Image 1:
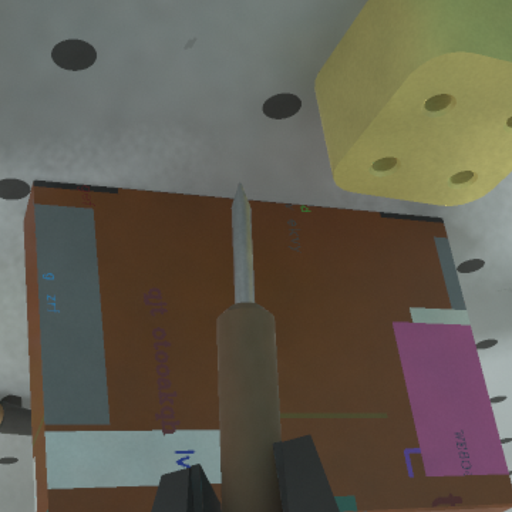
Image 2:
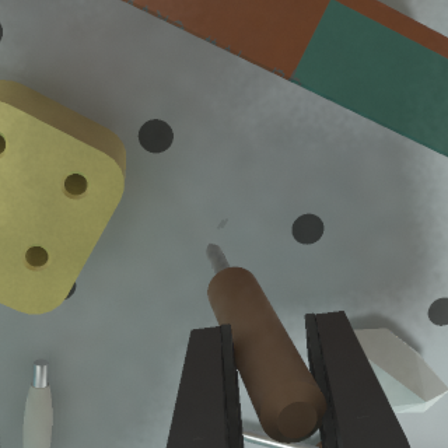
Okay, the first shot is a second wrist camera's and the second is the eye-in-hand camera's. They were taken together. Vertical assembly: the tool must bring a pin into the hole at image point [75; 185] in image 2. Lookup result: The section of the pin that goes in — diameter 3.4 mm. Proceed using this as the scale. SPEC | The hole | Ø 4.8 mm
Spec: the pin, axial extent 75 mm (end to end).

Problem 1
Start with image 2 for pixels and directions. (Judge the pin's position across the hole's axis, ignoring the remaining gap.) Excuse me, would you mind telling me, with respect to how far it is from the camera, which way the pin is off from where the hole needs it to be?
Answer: Too far from the camera

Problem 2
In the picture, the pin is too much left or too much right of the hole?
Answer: Too much right

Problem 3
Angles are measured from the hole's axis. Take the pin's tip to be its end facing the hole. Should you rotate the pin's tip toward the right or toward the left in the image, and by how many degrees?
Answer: Toward the right, 6°
